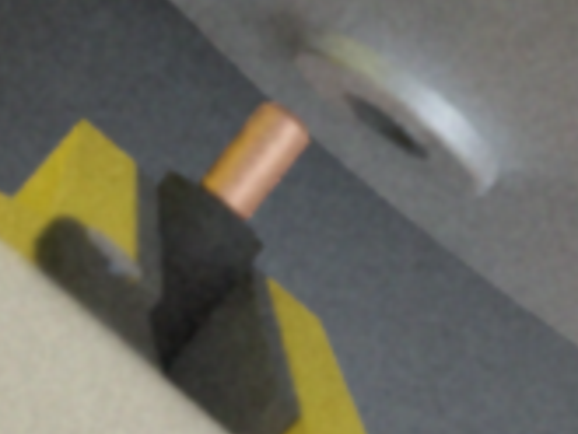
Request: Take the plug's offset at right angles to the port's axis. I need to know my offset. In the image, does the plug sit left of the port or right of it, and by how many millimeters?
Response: Left of it, 7.0 mm

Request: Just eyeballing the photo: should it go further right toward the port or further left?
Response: It should go further right.

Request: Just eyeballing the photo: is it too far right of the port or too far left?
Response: It's too far left.

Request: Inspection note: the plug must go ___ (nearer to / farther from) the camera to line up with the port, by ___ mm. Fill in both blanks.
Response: Nearer to, 11.2 mm

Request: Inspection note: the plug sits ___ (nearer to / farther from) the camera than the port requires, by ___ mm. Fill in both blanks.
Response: Farther from, 11.2 mm

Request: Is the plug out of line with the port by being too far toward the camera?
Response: No
